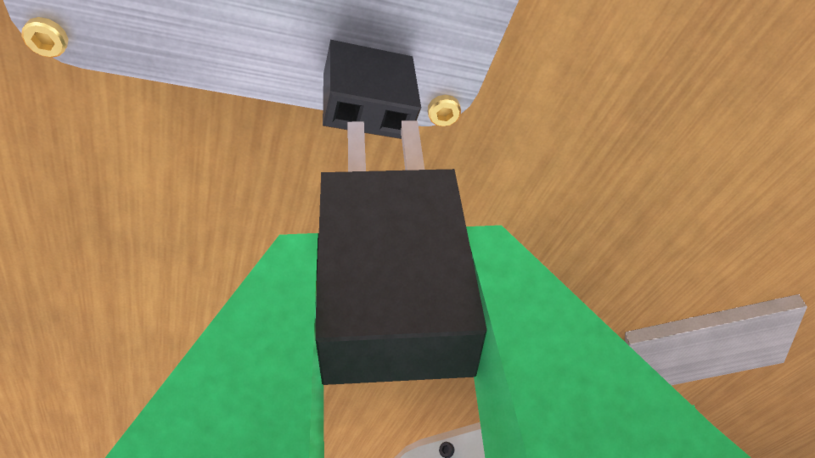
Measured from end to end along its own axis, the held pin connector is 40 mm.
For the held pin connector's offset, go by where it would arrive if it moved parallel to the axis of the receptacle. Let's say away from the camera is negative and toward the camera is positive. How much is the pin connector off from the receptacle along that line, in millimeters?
+4.5 mm

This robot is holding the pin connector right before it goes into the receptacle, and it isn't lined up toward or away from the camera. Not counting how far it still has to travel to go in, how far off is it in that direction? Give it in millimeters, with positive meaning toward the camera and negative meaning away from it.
+4.5 mm

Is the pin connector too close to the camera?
Yes.

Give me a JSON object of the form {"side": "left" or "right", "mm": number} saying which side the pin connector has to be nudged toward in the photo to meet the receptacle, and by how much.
{"side": "left", "mm": 1.6}

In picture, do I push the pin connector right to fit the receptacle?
No

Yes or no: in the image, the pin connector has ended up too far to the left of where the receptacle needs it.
No

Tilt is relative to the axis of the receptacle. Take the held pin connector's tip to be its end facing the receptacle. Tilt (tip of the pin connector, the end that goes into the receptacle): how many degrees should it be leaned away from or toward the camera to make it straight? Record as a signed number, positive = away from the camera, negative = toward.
-2°

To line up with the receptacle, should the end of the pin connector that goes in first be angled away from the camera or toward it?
toward

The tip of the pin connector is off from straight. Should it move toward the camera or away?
toward

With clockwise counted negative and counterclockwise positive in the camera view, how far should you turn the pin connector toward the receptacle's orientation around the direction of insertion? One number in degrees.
-14°

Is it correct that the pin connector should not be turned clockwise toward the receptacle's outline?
No
